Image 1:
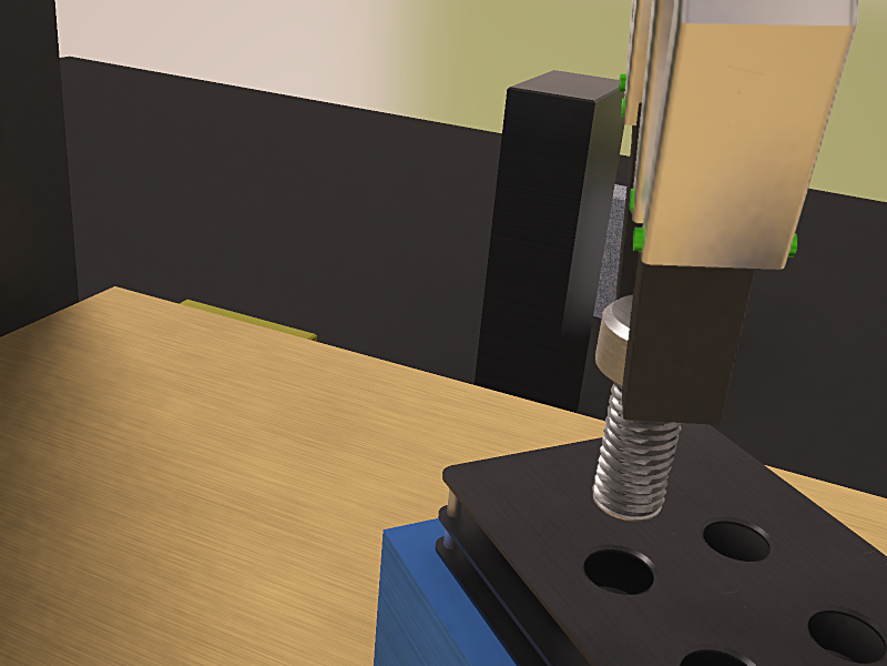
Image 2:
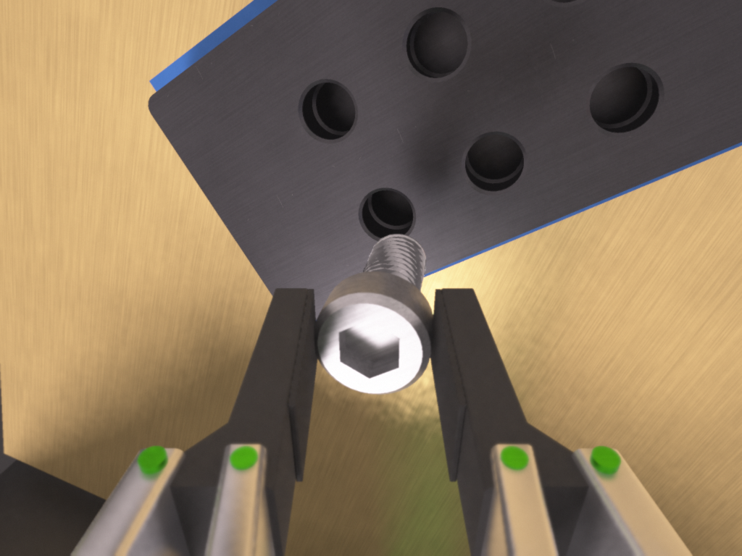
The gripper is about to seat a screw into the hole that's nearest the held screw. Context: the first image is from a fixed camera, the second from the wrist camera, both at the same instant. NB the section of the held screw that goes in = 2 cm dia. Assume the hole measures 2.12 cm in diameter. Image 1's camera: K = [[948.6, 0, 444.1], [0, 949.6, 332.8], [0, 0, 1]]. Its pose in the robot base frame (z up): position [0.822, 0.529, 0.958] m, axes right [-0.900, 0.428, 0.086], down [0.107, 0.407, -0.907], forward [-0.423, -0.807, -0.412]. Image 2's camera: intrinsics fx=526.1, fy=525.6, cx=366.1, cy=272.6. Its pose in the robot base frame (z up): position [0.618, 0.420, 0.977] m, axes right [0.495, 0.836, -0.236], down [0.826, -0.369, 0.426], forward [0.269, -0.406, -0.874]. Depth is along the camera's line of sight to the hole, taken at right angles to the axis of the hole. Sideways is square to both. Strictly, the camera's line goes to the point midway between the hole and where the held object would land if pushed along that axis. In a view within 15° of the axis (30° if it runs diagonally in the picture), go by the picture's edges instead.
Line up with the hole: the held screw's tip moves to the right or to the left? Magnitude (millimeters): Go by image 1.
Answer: Right, 1.7 mm
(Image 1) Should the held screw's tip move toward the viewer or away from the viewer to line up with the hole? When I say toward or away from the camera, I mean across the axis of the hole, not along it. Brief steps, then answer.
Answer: Image 1: tip at (626, 500), hole at (619, 568)
Image 2: tip at (398, 258), hole at (386, 216)
Let g be the gap along the axis, d the offset away from image 1's camera, and s the offset to the right in image 1
s ≈ -1.7 mm
In image 1 it looks 18.5 mm out along the axis: 0.8 g + 0.59 d = 18.5
In image 2 it looks 11.4 mm across the axis (right is positive): -0.95 d - 0.3 s = 11.4
Solving: g = 31.6 mm, d = -11.5 mm
Answer: Away
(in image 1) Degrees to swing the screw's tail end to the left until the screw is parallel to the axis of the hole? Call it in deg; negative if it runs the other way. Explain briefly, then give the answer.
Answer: Tip at (626, 500)
20 mm back along its center line: (639, 440)
If it were straight, that would be at (638, 438)
The difference has a component of 0.8 px to the right
At about 3.81 px/mm, that's 0.8 / 3.81 = 0.2 mm
Its tail end leans asin(0.2 / 20) = 1° that way, so its tip points to the left
Answer: 1
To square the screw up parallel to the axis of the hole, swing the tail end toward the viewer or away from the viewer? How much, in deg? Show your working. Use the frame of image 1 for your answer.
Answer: If it were straight, the screw would be seen about 57° from end-on
It's seen about 55° from end-on
Its tail end leans 57 - 55 = 2° toward the viewer, so its tip points away from the viewer
Answer: Away, 2 deg
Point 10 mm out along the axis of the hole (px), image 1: (624, 541)
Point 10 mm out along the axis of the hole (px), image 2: (381, 224)
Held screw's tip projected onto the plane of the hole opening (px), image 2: (413, 227)
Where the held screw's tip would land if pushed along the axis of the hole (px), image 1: (608, 590)
